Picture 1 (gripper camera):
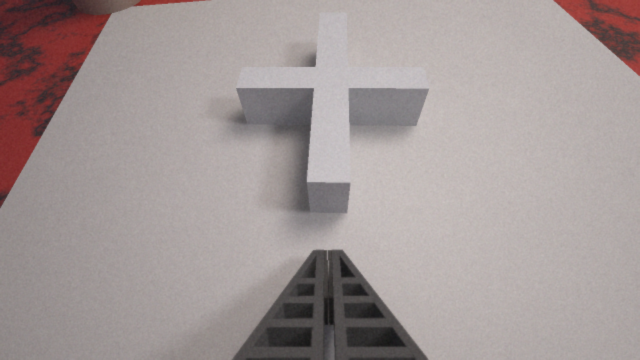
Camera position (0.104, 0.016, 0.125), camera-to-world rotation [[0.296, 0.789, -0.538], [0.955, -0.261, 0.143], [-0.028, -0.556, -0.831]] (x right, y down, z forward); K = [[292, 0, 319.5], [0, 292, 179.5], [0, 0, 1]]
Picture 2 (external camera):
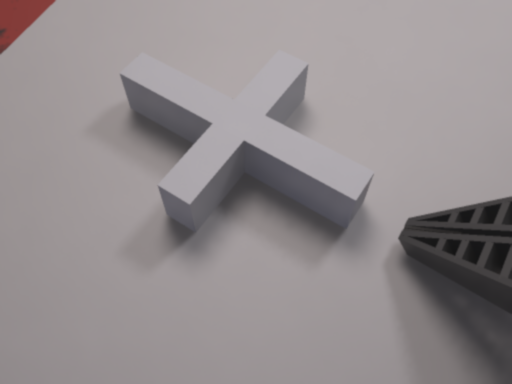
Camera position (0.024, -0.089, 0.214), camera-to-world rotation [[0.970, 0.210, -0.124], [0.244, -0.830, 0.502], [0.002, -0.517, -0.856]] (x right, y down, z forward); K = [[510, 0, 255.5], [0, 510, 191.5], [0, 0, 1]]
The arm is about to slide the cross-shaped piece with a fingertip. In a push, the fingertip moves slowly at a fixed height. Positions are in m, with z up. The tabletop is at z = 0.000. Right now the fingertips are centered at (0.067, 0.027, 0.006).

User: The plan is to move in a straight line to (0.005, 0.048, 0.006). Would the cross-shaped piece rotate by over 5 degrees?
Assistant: No.

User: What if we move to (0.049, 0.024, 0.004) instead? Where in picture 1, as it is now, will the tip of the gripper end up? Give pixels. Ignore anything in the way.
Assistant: (308, 229)
